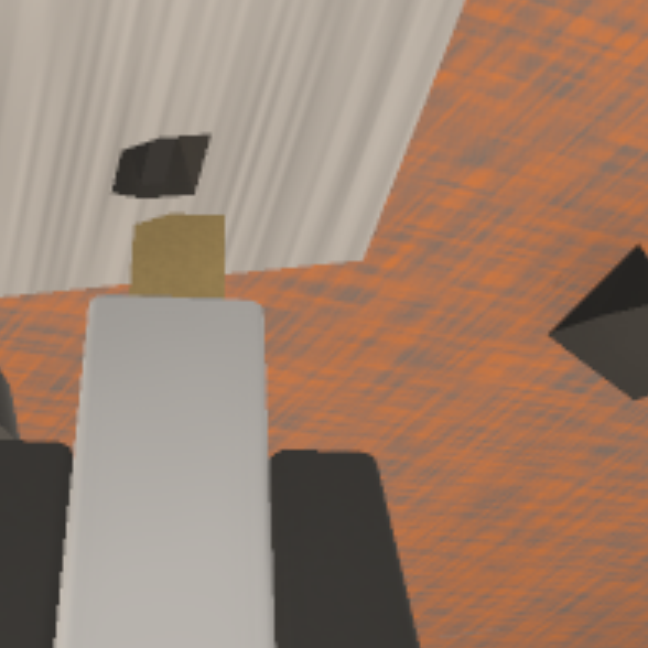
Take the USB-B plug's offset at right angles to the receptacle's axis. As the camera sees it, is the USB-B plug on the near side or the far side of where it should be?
the far side
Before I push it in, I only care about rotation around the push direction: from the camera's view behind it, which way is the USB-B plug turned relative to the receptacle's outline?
Counterclockwise
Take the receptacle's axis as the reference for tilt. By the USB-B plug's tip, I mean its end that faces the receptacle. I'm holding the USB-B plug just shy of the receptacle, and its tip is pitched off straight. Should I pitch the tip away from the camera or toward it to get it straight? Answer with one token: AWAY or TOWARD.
TOWARD
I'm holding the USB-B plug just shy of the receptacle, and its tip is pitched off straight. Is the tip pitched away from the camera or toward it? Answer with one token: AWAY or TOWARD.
AWAY
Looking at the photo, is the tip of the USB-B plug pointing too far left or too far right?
It's pointing too far right.
